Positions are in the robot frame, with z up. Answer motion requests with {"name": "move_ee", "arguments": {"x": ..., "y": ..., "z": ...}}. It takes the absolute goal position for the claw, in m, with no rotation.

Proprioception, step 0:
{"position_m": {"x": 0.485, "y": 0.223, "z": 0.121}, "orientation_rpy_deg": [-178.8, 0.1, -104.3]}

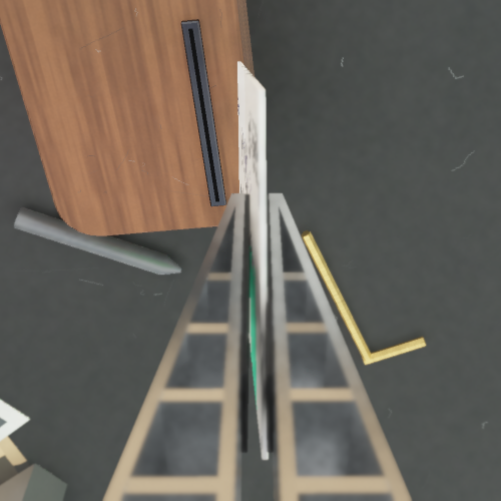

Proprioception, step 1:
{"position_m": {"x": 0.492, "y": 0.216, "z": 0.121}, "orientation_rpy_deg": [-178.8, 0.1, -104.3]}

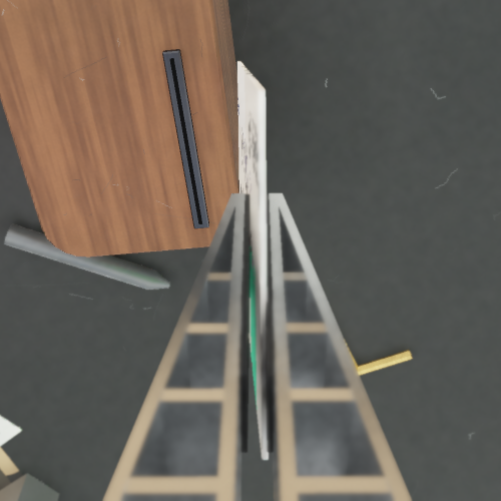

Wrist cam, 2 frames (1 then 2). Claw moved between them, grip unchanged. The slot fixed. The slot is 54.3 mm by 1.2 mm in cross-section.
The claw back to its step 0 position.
{"name": "move_ee", "arguments": {"x": 0.485, "y": 0.223, "z": 0.121}}
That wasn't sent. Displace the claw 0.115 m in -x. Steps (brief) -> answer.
Now at {"x": 0.492, "y": 0.216, "z": 0.121}
Move by {"x": -0.115, "y": 0.000, "z": 0.000}
x: 0.492 - 0.115 = 0.377
y: 0.216 + 0.000 = 0.216
z: 0.121 + 0.000 = 0.121
Answer: {"name": "move_ee", "arguments": {"x": 0.377, "y": 0.216, "z": 0.121}}
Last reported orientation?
[-178.8, 0.1, -104.3]
